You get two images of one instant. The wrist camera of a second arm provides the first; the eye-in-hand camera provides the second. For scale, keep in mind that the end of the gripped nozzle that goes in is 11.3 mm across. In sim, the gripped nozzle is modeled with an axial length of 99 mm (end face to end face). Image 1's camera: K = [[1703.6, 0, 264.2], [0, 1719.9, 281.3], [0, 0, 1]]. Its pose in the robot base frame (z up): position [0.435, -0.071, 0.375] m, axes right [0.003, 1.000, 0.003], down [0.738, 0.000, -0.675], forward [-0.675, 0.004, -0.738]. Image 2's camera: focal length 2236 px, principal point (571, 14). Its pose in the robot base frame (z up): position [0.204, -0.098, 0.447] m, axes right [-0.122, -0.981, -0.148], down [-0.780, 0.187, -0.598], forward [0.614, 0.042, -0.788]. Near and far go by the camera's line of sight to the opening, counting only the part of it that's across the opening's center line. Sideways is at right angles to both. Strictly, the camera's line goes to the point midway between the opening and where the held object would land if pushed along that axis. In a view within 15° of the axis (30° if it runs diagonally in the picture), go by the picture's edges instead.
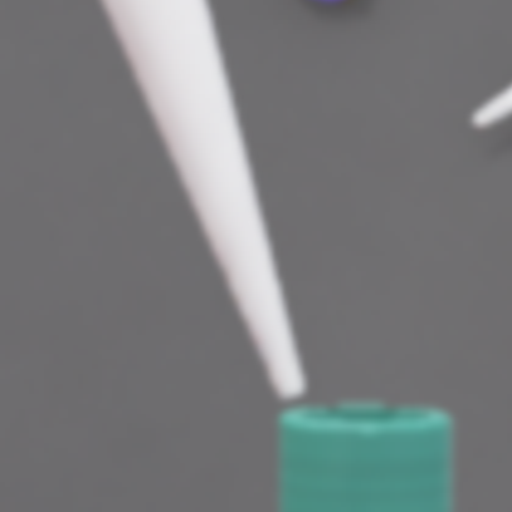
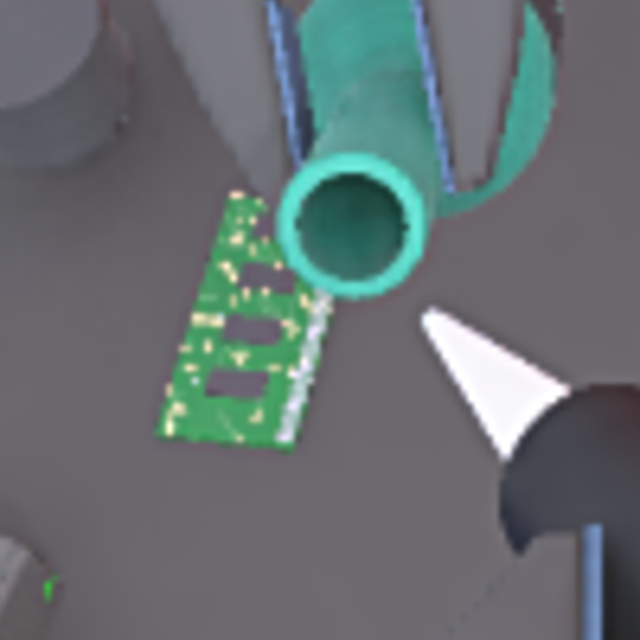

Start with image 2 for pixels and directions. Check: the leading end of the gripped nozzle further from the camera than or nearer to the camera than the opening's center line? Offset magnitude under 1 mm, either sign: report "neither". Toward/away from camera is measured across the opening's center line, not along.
further
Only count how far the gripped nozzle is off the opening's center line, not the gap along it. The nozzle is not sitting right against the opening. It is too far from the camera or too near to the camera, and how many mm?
Too far from the camera, by 6.4 mm.
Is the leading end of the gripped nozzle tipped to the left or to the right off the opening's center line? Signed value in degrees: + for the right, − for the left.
-18
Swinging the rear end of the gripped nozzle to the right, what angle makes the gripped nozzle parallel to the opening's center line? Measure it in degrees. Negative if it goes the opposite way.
-18
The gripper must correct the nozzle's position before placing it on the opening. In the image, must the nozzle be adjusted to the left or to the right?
To the left
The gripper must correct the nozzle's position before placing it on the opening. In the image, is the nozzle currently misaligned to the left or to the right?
To the right
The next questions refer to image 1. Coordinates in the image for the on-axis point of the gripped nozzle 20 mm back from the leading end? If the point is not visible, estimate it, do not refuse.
(226, 204)
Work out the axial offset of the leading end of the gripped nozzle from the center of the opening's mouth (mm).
1.0 mm
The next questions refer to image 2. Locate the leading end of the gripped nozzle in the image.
(432, 320)
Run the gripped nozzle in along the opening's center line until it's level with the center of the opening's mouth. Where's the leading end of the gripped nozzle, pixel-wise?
(433, 317)
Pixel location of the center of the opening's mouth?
(351, 227)
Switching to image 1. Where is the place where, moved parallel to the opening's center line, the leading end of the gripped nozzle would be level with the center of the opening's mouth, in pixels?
(292, 403)
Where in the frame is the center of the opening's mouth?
(364, 415)
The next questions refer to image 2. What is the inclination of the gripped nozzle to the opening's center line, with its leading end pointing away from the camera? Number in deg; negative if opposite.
7
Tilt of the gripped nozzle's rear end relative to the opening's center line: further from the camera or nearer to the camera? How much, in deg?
nearer, 7°
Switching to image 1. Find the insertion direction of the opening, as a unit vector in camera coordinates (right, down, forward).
[0.00, 1.00, 0.03]
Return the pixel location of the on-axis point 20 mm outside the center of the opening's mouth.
(365, 200)
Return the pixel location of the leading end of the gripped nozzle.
(292, 393)
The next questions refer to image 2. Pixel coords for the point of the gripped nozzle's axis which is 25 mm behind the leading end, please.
(501, 388)
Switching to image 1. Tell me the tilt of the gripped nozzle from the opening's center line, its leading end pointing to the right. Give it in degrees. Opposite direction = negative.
20
